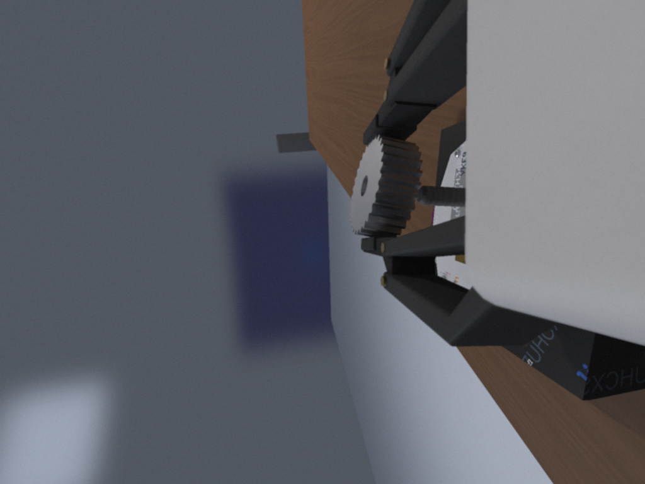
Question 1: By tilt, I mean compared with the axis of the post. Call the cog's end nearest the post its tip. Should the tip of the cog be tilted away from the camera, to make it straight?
Yes
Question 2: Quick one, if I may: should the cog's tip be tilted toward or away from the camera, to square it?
Away
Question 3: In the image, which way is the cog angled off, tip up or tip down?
Tip down
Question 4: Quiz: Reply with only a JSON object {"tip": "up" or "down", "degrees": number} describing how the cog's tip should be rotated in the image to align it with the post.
{"tip": "up", "degrees": 8.0}
